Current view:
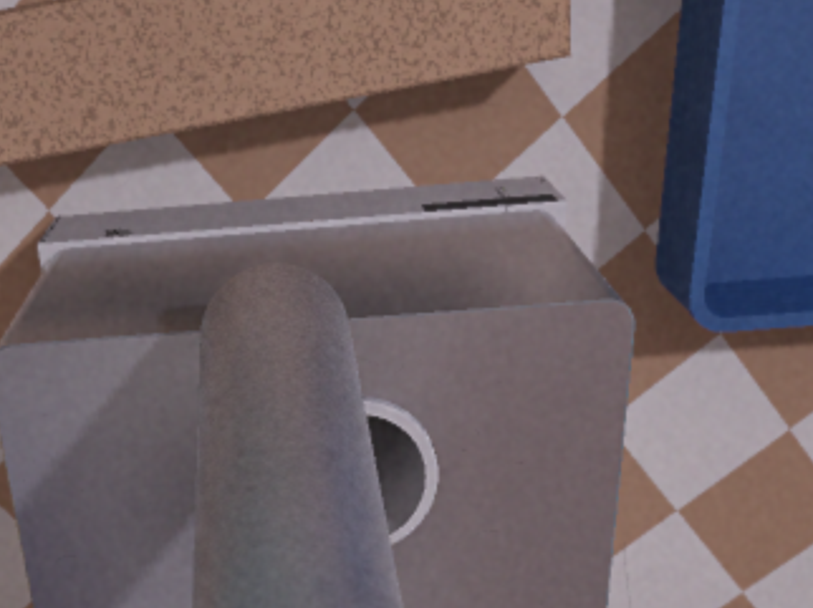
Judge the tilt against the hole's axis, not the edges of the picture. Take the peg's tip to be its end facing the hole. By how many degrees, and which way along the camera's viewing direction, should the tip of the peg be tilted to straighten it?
6.9° away from the camera
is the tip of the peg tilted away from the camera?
no
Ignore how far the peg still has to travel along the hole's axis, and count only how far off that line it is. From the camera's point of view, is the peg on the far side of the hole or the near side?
The near side
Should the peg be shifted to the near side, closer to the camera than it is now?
No
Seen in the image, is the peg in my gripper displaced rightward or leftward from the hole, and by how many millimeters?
Leftward, 10 mm
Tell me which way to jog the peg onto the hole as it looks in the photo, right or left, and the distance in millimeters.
Right, 10 millimeters
